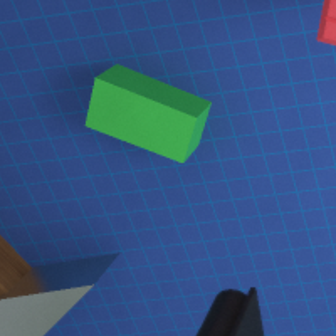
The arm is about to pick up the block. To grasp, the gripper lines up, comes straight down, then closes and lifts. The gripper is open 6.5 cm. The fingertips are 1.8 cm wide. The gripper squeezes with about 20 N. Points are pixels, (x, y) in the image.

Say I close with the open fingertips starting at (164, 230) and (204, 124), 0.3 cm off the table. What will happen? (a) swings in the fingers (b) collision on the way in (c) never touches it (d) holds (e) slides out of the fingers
b
